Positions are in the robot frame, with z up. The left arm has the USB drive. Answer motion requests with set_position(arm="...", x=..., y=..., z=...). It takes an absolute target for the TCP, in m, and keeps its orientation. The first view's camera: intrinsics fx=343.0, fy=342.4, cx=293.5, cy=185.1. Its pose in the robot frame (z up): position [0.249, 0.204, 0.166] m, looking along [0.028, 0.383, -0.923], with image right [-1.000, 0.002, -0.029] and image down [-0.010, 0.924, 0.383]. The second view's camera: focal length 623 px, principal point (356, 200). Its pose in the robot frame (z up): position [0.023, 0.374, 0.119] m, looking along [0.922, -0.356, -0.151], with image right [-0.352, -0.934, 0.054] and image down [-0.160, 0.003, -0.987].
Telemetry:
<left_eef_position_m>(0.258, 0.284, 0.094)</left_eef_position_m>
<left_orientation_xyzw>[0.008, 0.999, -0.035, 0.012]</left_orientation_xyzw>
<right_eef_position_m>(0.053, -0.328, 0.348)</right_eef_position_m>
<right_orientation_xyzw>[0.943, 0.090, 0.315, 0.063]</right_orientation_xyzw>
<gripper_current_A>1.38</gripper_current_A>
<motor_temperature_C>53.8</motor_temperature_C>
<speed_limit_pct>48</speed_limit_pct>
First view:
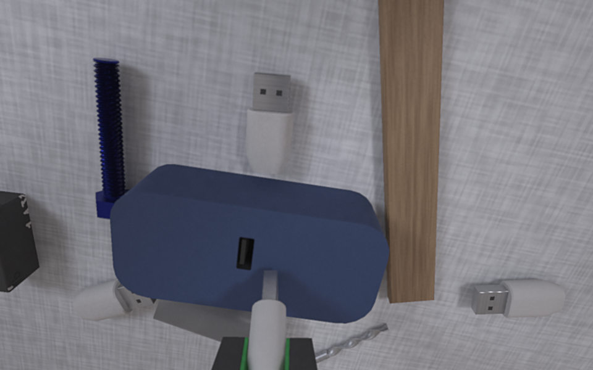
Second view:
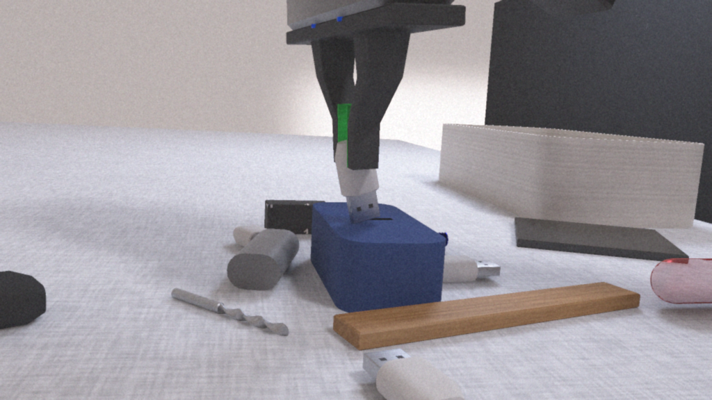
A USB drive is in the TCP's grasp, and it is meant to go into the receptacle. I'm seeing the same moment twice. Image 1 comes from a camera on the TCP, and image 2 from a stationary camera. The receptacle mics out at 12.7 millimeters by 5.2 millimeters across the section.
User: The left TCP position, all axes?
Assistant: (0.258, 0.284, 0.094)
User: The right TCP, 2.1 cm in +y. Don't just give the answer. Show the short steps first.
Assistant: Now at (0.053, -0.328, 0.348)
Move by (0.000, 0.021, 0.000)
x: 0.053 + 0.000 = 0.053
y: -0.328 + 0.021 = -0.307
z: 0.348 + 0.000 = 0.348
So: set_position(arm="right", x=0.053, y=-0.307, z=0.348)
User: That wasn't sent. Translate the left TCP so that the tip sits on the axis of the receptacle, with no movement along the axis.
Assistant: set_position(arm="left", x=0.267, y=0.274, z=0.094)
